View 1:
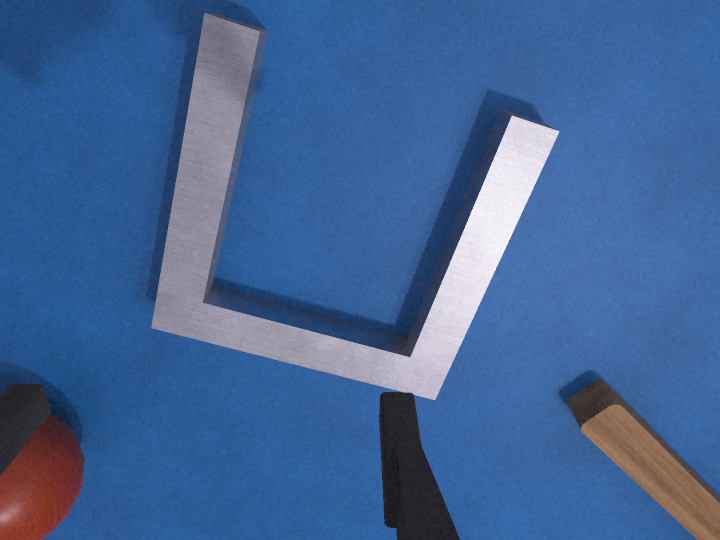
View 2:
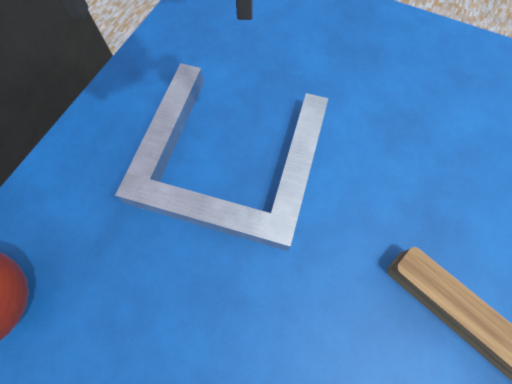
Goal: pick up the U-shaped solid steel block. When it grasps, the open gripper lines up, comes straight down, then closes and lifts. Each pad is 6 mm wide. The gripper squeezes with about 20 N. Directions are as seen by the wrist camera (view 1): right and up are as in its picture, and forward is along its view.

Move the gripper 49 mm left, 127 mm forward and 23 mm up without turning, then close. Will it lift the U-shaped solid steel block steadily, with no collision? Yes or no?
No
